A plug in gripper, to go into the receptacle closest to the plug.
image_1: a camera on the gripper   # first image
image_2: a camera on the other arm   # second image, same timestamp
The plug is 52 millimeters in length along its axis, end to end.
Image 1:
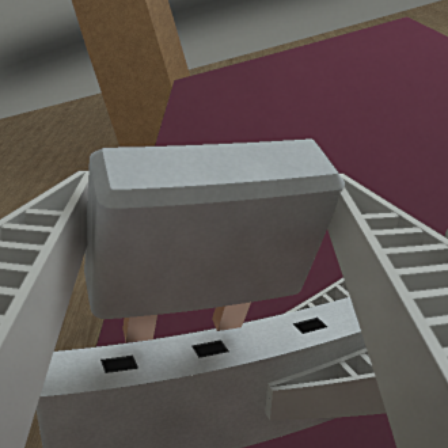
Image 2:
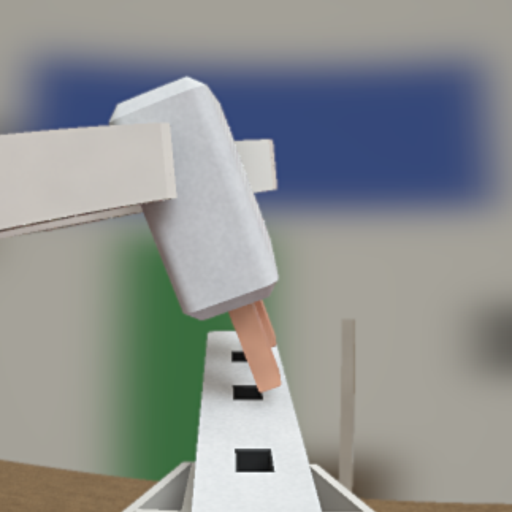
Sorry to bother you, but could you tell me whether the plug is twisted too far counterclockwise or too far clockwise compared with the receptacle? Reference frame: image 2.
Clockwise
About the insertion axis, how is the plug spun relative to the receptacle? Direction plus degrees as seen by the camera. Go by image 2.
CW 3°
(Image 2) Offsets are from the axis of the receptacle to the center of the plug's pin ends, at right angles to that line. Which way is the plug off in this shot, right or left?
It's off to the right.
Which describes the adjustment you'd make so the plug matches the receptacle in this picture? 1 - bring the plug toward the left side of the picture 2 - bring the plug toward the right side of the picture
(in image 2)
1
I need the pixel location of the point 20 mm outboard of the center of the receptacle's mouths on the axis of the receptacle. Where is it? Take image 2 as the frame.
(247, 274)
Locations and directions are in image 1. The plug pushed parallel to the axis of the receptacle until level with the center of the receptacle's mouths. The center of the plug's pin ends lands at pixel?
(182, 343)
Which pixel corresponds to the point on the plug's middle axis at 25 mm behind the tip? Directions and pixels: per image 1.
(199, 263)
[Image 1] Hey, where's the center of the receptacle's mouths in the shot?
(165, 356)
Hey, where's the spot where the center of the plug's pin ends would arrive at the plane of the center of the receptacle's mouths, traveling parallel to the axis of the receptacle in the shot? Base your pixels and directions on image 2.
(268, 382)
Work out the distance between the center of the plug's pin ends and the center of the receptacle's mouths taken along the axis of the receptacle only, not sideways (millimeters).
4.0 mm
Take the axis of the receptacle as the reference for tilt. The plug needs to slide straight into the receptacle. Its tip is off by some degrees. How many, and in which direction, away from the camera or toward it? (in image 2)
2 degrees, away from the camera.
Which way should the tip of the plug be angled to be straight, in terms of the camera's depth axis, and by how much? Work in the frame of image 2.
Toward the camera, 2°
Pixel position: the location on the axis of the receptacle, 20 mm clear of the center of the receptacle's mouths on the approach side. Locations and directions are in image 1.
(166, 285)
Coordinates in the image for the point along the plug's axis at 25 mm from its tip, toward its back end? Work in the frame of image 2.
(222, 240)
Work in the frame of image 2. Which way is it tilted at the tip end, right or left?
right
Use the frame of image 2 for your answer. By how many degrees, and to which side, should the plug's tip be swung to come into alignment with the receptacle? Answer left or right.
21 degrees, left
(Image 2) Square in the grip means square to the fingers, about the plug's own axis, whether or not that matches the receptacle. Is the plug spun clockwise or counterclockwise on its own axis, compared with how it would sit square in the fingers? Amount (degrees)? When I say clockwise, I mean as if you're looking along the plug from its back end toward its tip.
Counterclockwise, 17°
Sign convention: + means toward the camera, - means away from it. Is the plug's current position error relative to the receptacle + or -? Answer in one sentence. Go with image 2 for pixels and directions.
The error is +.
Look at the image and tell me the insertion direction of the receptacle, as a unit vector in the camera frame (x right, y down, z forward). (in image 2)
[-0.01, 0.97, 0.23]
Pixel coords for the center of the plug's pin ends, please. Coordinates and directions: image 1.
(182, 330)
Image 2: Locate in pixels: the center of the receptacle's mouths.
(245, 373)
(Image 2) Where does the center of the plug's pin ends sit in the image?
(269, 362)
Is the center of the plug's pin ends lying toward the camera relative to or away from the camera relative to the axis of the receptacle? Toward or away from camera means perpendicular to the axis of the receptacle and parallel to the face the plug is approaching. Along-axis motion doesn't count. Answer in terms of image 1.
Away
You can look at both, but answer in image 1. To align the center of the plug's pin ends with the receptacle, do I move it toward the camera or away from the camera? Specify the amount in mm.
Toward, 5.7 mm
